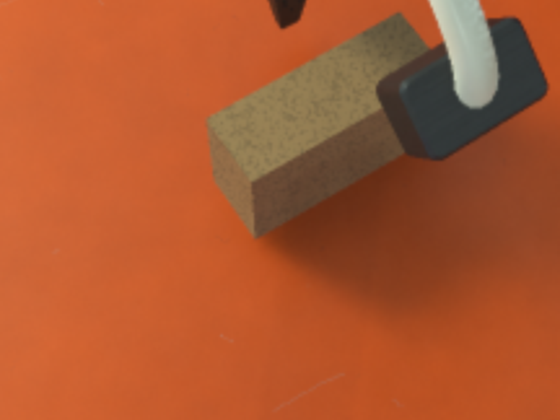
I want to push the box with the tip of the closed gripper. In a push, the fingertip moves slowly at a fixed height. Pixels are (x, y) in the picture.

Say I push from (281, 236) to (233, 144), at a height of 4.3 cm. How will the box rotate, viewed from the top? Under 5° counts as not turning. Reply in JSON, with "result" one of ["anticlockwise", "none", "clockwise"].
{"result": "clockwise"}
